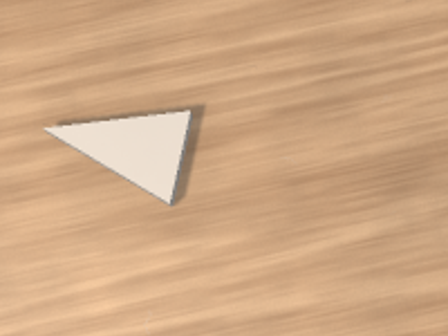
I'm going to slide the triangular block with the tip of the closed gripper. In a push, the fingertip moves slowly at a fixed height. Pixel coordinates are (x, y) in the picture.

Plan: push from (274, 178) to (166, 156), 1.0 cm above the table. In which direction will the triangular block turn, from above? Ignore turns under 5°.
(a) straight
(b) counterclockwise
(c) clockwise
a

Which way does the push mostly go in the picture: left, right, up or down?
left
